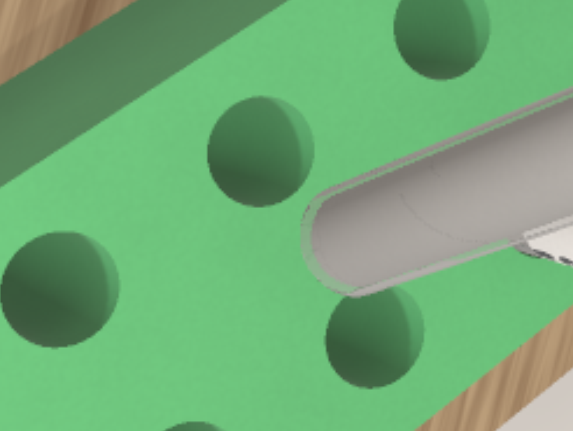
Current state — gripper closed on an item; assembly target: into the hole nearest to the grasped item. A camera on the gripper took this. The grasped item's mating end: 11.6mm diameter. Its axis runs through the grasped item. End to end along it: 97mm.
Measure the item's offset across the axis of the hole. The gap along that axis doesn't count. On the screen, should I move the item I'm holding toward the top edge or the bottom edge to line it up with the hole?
top
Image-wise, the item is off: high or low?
Low
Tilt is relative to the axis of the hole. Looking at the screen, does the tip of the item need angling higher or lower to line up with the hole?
Higher
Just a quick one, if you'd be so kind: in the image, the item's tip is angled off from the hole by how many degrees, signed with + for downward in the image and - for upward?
+21°
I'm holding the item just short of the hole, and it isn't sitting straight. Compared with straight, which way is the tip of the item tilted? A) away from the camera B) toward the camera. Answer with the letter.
B
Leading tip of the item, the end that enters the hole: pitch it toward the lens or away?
Away
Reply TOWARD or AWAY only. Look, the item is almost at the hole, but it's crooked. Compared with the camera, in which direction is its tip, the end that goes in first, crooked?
TOWARD
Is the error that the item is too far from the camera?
Yes
